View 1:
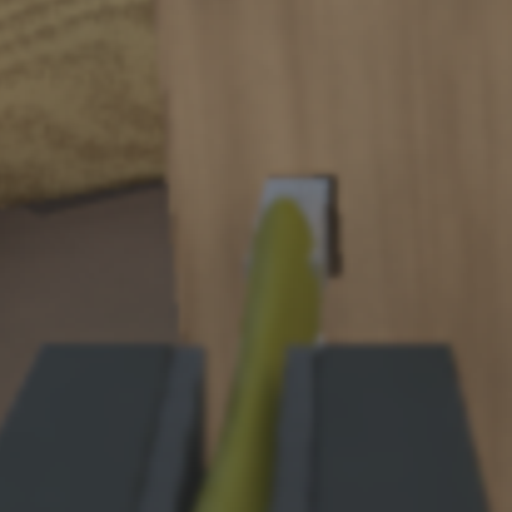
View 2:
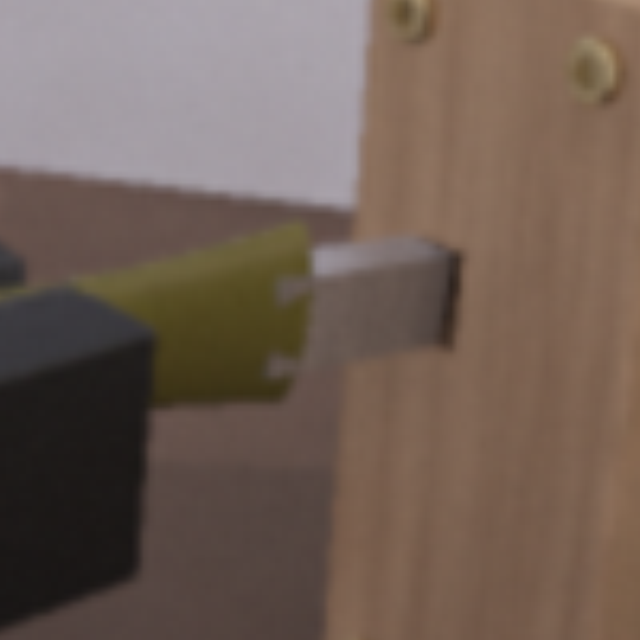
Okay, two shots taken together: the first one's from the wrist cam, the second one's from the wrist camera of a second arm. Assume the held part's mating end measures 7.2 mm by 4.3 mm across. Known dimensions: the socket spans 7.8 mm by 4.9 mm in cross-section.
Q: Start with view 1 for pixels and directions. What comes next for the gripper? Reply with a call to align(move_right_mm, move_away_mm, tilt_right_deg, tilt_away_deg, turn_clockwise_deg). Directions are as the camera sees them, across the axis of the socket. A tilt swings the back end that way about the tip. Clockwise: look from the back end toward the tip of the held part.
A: align(0.5, 0.2, 2, 3, -3)
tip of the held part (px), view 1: (298, 226)
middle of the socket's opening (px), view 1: (305, 227)
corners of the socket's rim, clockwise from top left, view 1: (267, 177), (336, 173), (343, 276), (274, 280)
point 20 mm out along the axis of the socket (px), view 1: (295, 356)
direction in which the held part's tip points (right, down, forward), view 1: [0.03, -0.15, 0.99]
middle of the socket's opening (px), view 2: (434, 294)
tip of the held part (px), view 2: (426, 289)
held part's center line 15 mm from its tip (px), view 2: (273, 315)
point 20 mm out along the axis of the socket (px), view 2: (230, 349)
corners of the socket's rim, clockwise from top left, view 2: (415, 234), (463, 253), (454, 353), (407, 333)
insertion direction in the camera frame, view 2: [0.70, -0.26, 0.67]
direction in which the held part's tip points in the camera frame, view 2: [0.71, -0.19, 0.68]
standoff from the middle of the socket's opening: 0.0004 m
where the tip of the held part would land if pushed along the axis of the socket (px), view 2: (430, 288)
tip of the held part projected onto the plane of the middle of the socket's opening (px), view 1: (298, 224)
